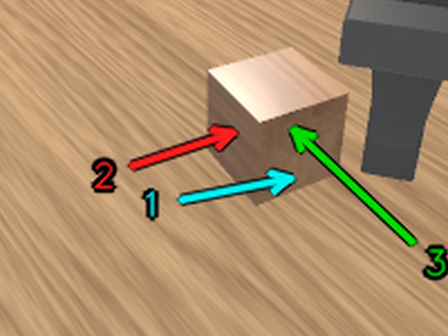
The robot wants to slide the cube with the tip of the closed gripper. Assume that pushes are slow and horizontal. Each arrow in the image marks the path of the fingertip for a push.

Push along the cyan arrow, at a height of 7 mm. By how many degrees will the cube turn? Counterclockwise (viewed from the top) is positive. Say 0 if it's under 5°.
45
